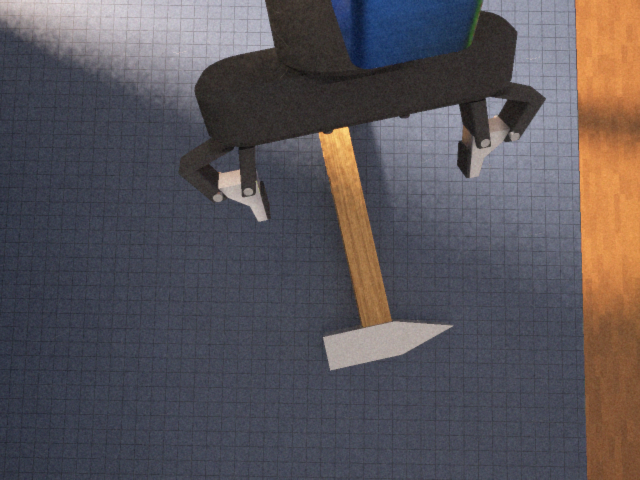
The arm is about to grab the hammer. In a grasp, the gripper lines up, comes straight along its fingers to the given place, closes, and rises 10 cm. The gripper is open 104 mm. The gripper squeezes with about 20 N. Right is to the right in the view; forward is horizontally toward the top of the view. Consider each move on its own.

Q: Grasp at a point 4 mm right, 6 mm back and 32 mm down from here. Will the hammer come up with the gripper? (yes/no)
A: no

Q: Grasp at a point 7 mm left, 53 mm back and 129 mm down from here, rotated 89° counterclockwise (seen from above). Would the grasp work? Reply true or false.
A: false

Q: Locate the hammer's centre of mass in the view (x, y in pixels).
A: [371, 319]

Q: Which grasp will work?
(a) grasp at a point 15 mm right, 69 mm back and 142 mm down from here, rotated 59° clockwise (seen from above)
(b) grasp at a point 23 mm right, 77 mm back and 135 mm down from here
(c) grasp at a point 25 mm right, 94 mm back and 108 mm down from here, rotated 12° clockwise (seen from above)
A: (b)

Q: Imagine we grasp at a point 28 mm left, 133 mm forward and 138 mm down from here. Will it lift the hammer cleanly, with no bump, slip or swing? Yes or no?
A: No

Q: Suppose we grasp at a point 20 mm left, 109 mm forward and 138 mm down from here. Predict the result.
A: It swings in the fingers, since they grip too far from its center of mass.

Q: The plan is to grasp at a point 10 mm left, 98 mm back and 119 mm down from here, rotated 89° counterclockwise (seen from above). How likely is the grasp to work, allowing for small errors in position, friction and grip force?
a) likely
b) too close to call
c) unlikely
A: b
